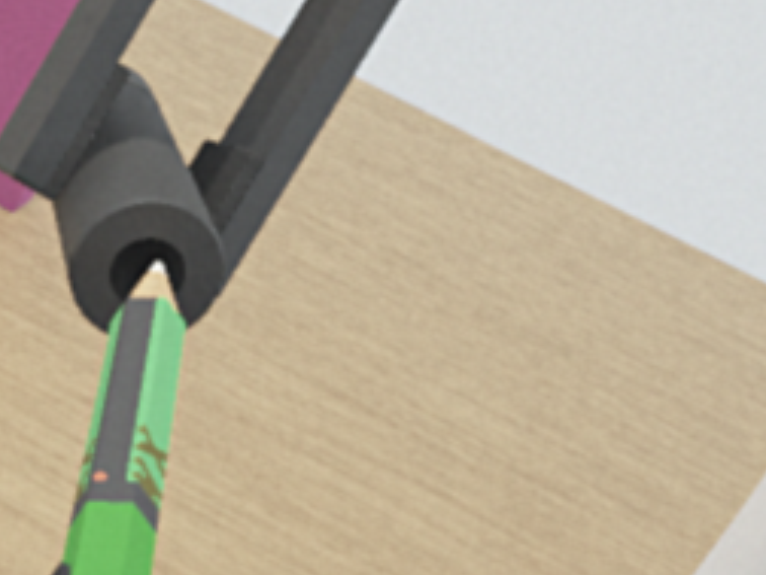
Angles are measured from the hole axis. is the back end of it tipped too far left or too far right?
left
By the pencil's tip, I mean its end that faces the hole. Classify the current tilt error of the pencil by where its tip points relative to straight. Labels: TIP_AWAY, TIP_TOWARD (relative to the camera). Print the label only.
TIP_TOWARD
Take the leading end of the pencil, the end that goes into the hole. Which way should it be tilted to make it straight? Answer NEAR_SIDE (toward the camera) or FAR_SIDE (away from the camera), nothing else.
FAR_SIDE
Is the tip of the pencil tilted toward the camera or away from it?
toward
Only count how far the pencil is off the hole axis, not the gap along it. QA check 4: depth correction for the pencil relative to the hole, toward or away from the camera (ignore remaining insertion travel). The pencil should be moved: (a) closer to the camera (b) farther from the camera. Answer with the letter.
b
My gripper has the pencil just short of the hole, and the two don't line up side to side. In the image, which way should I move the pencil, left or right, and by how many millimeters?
Left, 1 mm
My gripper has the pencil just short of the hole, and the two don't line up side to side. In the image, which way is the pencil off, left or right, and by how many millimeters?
Right, 1 mm
